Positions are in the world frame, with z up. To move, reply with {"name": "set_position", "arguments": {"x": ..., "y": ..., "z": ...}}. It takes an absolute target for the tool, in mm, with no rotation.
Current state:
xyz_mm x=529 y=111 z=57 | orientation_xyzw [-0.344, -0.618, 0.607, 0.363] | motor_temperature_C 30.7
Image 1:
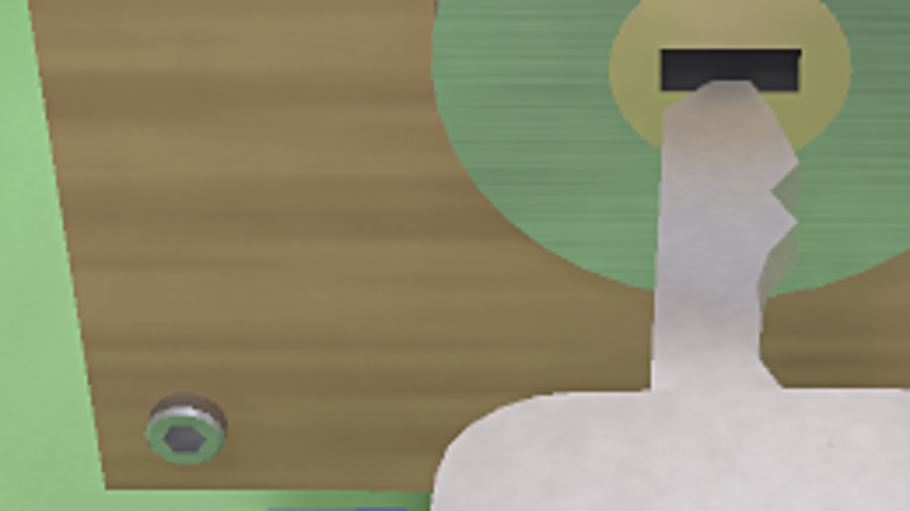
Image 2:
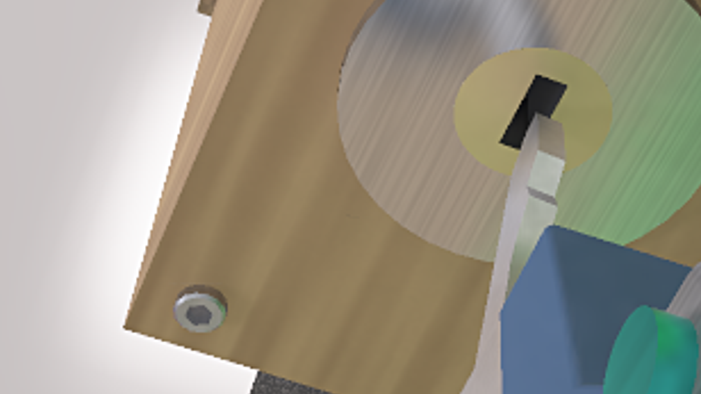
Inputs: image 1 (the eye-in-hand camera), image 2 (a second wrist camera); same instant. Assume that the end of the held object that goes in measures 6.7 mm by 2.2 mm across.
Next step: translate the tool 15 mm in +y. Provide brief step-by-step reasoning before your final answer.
Now at x=529 y=111 z=57
Move by x=0 y=15 z=0
x: 529 + 0 = 529
y: 111 + 15 = 126
z: 57 + 0 = 57
Final answer: {"name": "set_position", "arguments": {"x": 529, "y": 126, "z": 57}}
